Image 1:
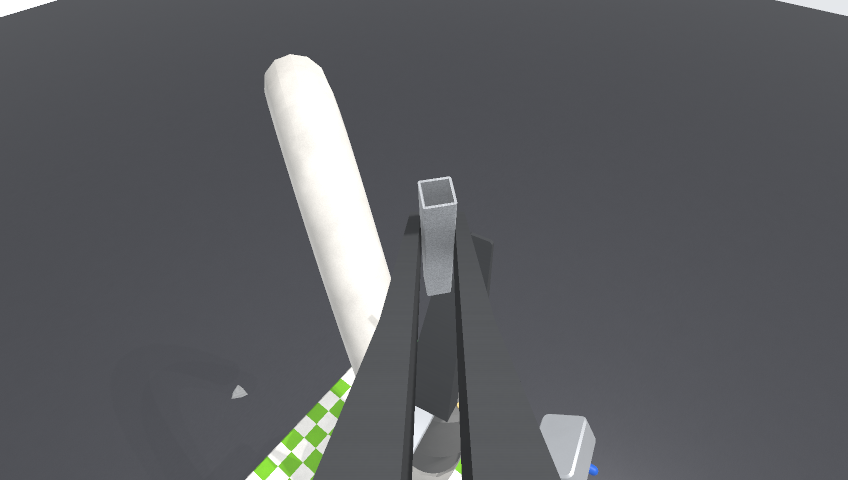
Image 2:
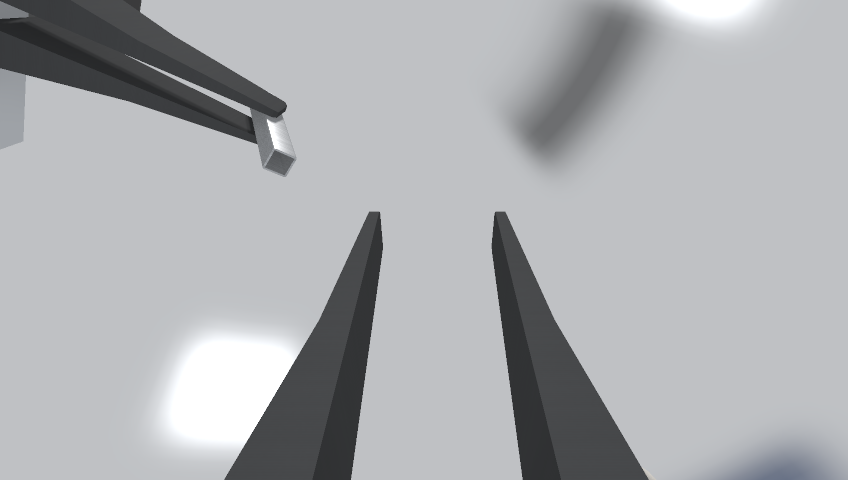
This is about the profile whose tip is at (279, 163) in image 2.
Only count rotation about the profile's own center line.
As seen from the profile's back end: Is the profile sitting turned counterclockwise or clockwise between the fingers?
counterclockwise

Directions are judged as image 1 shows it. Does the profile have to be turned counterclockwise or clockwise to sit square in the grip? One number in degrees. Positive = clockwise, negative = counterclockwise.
10.5

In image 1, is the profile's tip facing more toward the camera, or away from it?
away

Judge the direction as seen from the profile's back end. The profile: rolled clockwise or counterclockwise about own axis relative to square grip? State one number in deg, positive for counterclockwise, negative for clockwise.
10.5

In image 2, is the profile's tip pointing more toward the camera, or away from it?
toward
